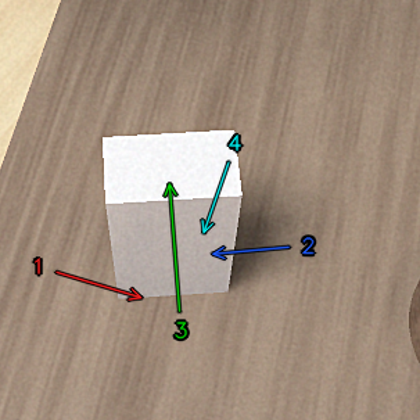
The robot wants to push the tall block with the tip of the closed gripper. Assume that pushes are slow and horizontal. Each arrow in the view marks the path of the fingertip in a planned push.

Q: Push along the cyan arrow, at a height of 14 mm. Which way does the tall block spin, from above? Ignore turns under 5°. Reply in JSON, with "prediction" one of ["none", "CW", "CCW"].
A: {"prediction": "CW"}

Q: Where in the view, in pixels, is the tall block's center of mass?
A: (171, 221)

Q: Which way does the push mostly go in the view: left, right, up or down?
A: down

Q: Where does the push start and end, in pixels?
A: From (228, 162) to (203, 232)
